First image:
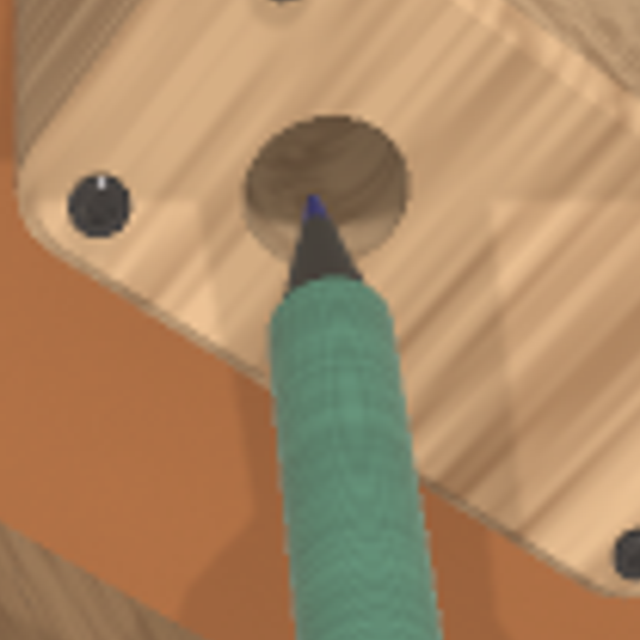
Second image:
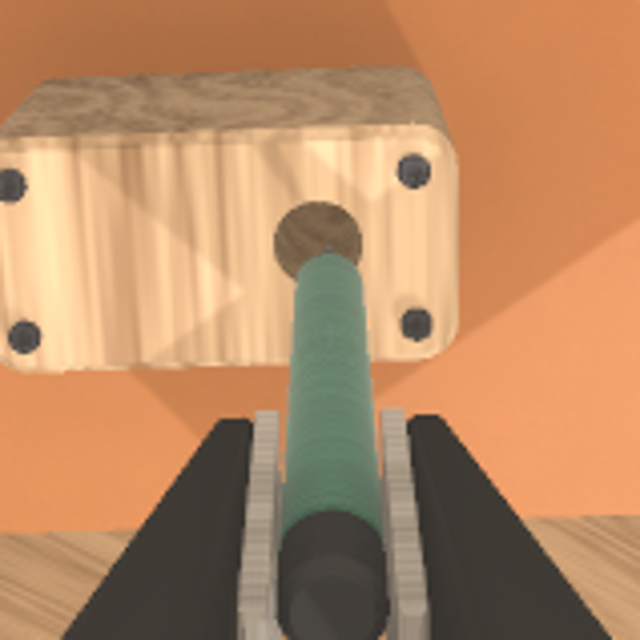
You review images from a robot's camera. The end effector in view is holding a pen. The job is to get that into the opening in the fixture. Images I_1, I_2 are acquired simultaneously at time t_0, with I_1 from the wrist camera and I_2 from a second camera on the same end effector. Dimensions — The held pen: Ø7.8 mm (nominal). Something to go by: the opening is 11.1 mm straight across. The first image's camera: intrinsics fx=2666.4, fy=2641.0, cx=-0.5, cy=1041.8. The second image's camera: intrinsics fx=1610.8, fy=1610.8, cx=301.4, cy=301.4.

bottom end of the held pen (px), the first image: [313, 198]
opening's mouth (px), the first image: [325, 194]
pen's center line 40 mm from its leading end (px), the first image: [359, 564]
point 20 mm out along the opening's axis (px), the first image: [353, 351]
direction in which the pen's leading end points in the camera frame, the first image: [0.02, -0.73, 0.68]
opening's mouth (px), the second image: [318, 244]
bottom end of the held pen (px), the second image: [328, 249]
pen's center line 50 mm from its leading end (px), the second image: [330, 388]
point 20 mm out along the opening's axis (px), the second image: [317, 295]
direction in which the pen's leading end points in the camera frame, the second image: [0.01, -0.29, 0.96]
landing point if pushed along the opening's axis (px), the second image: [328, 244]
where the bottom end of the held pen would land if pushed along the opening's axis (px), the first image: [310, 182]

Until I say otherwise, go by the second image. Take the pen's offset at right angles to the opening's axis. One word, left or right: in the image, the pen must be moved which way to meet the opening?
left

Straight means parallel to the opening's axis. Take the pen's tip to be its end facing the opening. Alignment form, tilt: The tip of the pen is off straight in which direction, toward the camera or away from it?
The tip is off straight by 1.7° away from the camera.

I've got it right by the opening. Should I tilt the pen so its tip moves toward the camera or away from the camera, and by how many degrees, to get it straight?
Tip toward the camera, 1.7°

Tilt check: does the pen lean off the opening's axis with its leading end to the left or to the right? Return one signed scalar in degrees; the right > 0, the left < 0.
0.1

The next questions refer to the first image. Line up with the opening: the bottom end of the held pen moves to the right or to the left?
right
